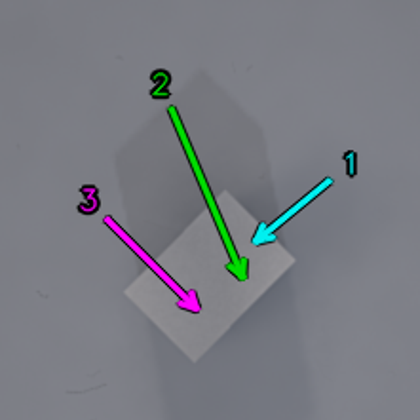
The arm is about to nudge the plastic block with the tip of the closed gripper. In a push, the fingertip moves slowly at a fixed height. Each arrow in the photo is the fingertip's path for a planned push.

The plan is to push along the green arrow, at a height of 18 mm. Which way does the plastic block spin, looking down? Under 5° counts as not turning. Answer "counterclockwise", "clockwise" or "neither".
clockwise
